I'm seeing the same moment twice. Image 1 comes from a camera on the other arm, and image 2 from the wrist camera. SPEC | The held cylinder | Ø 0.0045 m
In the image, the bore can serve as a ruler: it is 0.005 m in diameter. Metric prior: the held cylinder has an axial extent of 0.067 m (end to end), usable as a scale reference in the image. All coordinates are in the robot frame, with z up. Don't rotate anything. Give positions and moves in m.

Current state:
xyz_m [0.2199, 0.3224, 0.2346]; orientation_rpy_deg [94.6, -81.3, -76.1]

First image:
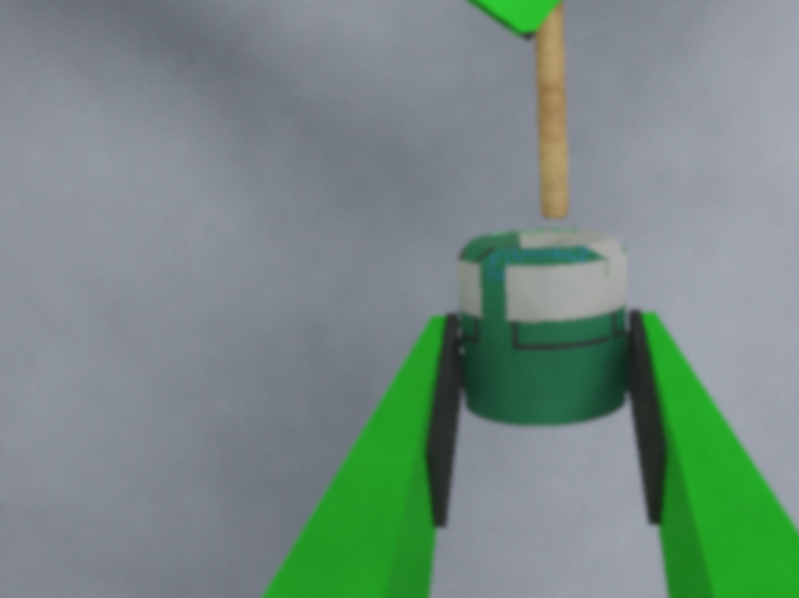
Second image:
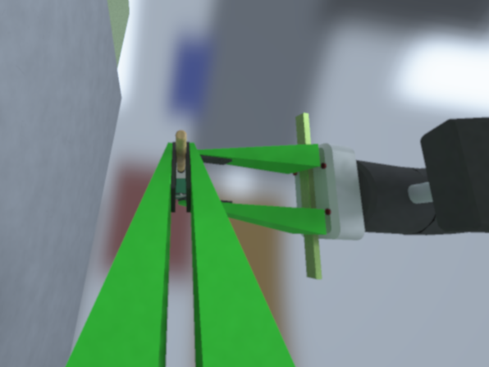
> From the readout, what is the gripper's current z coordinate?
0.2346 m
